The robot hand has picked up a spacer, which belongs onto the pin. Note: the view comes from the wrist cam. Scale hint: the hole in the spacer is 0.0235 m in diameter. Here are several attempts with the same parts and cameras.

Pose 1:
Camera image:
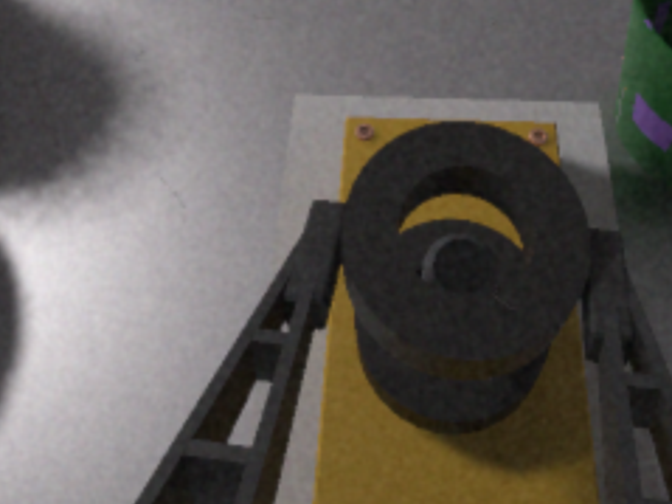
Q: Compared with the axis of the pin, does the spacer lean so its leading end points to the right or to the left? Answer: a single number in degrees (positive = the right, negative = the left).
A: -2.3
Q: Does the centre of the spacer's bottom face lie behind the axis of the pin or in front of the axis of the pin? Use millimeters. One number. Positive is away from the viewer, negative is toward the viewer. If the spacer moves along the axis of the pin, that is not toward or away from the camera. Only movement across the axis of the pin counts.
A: -1.7
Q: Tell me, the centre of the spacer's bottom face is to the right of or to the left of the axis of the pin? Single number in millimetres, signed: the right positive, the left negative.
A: -0.7
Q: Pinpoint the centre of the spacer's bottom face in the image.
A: (459, 254)
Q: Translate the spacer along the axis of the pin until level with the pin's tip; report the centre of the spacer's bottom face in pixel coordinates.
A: (456, 274)
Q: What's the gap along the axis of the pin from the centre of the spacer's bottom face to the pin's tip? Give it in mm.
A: 9.2 mm

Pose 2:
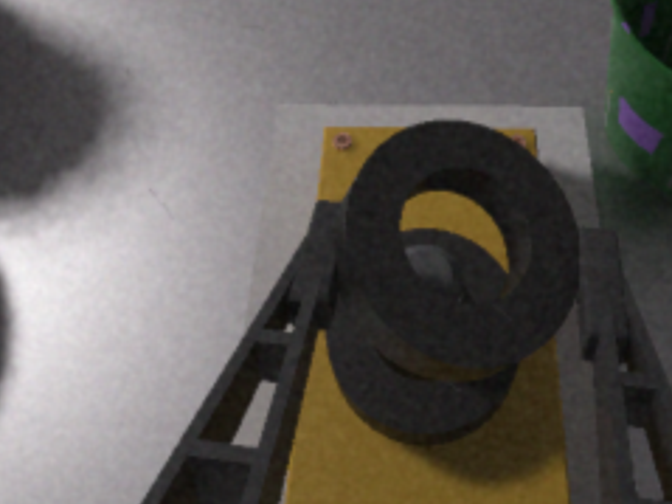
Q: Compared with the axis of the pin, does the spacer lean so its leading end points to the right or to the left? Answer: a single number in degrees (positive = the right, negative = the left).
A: -17.2
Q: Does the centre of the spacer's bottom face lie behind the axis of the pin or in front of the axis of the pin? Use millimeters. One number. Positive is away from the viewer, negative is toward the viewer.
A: +0.7
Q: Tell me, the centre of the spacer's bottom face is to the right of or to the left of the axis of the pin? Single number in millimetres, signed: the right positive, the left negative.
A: +4.0
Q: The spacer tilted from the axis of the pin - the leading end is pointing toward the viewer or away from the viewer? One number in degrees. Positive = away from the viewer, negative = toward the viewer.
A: +3.6
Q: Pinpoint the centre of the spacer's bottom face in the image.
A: (446, 253)
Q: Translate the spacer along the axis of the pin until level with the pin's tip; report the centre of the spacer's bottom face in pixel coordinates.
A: (445, 274)
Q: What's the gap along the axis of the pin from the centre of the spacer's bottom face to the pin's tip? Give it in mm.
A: 9.9 mm

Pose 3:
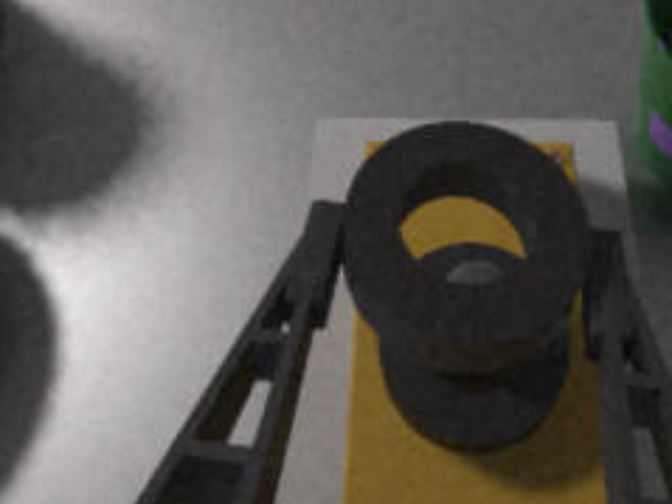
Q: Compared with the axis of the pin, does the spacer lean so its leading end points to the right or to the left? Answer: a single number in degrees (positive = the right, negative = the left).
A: -4.0
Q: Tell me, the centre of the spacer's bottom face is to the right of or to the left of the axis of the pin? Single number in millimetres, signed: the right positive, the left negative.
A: -4.4
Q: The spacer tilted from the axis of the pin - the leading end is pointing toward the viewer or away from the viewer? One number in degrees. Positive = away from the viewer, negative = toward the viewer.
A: -7.9
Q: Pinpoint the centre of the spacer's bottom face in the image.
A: (460, 253)
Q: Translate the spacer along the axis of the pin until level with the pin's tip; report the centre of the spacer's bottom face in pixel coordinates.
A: (457, 290)
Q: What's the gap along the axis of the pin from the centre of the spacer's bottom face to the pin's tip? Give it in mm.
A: 18.0 mm

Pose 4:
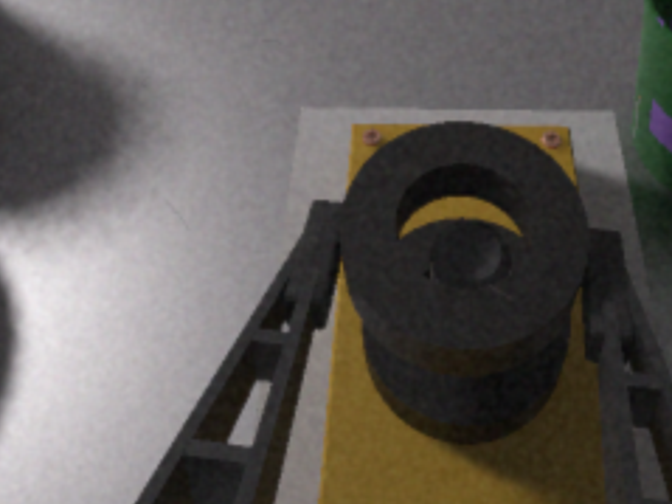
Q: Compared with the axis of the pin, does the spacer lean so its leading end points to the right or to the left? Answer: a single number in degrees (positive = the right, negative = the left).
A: +0.3
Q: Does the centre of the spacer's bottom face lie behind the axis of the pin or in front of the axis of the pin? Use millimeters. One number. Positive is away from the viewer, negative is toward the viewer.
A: -0.9
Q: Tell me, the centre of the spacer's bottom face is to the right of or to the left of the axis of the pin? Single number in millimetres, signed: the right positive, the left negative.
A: -1.7
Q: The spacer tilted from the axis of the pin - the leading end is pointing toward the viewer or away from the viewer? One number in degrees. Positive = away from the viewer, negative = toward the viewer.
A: +0.1
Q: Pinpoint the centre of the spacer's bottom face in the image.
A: (461, 254)
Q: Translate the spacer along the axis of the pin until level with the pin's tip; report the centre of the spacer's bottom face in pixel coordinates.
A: (461, 254)
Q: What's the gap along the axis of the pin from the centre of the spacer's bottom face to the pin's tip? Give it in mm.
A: 0.2 mm

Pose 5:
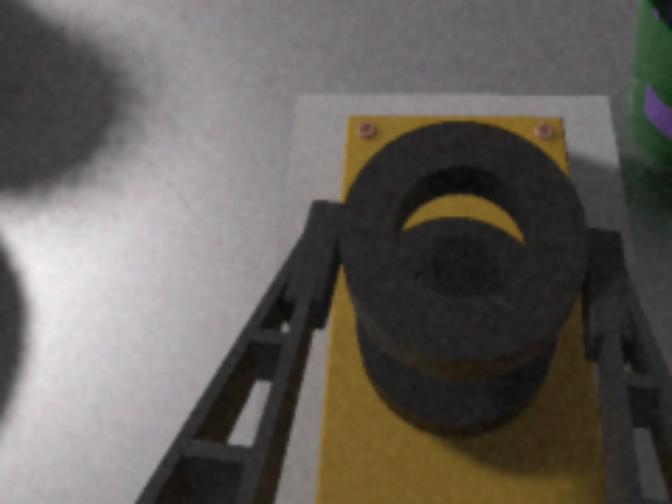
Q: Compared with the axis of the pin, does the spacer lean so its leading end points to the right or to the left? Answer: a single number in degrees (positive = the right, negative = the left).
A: 0.0
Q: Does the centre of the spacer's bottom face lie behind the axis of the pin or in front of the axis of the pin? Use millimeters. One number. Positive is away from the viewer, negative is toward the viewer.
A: 0.0
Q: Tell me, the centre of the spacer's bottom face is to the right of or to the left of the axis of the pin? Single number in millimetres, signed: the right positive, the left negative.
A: 0.0
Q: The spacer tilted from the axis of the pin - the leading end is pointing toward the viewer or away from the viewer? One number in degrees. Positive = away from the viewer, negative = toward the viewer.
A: 0.0
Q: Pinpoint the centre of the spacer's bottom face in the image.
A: (461, 254)
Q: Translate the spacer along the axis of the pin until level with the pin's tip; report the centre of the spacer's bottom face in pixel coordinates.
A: (460, 264)
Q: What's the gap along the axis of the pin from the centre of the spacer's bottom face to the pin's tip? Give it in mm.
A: 4.6 mm

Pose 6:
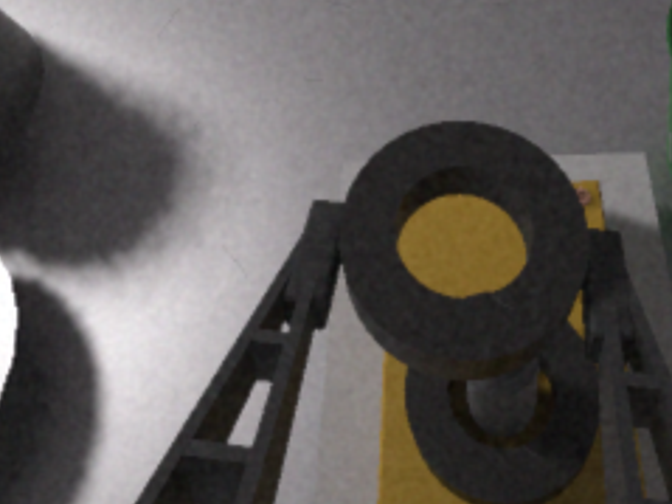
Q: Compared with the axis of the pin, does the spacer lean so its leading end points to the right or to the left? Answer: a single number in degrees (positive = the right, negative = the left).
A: -4.4
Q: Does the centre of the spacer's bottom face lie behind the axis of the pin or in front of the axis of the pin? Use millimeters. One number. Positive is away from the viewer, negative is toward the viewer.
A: +9.7
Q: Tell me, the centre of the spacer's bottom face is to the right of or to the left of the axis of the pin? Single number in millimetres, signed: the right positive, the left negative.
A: -6.1
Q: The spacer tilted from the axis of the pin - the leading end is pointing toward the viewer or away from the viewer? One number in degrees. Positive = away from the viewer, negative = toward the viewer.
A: +0.7
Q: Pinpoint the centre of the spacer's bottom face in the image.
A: (461, 254)
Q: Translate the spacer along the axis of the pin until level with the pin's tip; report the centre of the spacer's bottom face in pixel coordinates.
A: (466, 302)
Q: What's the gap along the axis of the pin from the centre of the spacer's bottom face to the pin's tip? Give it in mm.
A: 23.1 mm
